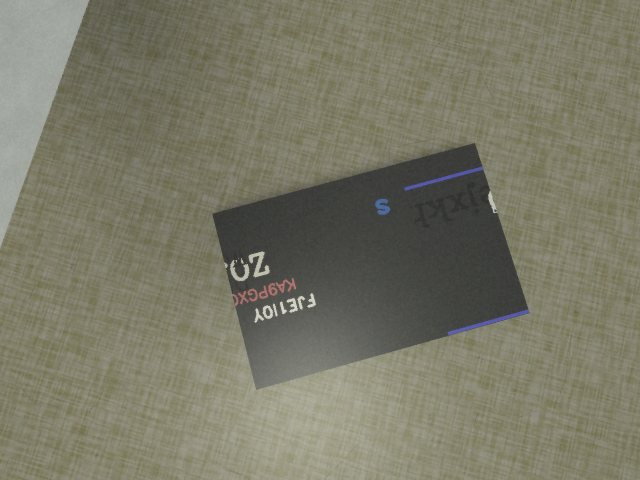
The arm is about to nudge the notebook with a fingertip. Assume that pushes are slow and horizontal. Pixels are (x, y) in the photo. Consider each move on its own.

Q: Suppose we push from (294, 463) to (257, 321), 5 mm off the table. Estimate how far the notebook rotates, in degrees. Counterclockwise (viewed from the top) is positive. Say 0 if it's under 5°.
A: -20

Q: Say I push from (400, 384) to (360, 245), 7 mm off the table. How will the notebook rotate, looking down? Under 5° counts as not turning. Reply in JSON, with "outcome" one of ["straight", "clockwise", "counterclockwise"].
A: {"outcome": "straight"}

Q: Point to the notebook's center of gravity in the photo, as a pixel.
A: (367, 263)

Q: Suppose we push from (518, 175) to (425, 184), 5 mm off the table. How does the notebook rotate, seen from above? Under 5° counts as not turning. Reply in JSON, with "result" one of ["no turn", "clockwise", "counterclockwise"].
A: {"result": "counterclockwise"}

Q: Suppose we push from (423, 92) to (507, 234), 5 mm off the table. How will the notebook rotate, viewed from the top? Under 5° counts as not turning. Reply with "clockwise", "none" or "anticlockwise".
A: clockwise

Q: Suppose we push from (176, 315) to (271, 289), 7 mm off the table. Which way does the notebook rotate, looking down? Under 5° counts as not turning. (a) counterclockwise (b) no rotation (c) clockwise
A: b

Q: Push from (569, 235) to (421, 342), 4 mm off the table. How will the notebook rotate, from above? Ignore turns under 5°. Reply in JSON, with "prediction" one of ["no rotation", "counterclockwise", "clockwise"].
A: {"prediction": "clockwise"}

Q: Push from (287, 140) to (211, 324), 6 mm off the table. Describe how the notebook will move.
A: It slides, and turns counterclockwise by about 30° (seen from above).

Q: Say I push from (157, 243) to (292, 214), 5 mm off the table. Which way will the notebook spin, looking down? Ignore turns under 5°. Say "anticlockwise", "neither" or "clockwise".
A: clockwise

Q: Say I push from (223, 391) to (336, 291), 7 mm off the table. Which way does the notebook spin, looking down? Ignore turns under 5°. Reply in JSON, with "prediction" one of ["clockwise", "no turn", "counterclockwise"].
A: {"prediction": "no turn"}
